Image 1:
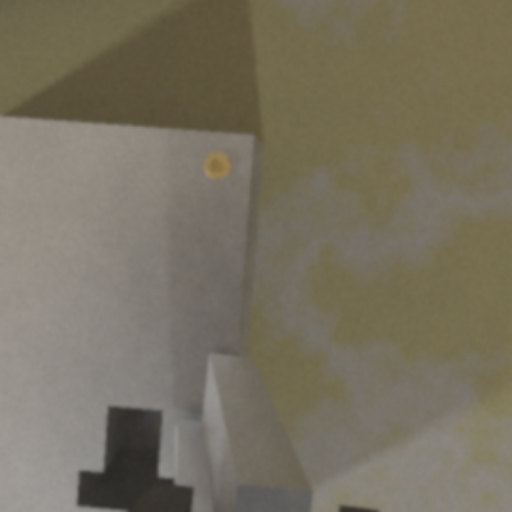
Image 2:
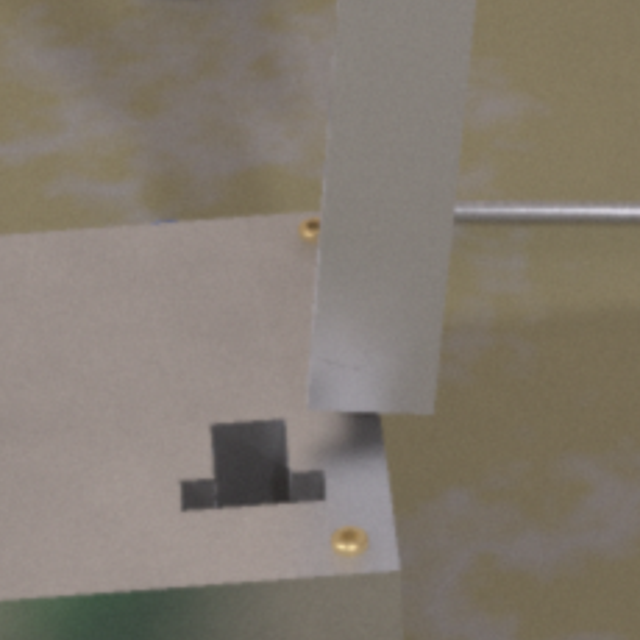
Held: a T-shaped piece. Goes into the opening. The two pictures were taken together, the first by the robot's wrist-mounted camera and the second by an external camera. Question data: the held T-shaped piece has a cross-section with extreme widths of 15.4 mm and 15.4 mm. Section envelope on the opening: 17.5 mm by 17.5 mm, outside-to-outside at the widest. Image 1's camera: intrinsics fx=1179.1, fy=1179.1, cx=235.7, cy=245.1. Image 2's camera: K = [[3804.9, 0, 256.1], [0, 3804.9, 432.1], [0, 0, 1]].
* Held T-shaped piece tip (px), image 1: (226, 402)
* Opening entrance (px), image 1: (131, 459)
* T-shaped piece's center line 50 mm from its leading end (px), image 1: (245, 480)
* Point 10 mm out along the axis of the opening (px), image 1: (122, 474)
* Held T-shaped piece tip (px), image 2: (368, 376)
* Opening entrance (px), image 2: (251, 463)
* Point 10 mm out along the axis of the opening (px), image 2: (246, 395)
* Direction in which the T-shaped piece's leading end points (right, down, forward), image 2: [-0.06, 0.81, 0.58]
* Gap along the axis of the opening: 3.3 mm
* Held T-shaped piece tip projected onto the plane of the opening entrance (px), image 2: (369, 398)
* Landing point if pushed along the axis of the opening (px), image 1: (227, 398)
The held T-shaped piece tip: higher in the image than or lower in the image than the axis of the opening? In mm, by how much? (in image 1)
Higher, 10.5 mm
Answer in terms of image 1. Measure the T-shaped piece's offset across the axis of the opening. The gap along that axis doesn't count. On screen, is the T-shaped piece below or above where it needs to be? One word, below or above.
above
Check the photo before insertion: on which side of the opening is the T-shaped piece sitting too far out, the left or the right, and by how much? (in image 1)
The right, 16.1 mm
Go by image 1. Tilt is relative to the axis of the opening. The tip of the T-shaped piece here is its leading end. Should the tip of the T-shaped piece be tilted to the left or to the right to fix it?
The tip should be tilted to the right.
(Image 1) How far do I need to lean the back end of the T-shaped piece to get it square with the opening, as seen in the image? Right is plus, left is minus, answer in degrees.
-7°
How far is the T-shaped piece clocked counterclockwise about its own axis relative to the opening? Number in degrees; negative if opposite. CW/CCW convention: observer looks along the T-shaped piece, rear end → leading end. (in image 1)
-2
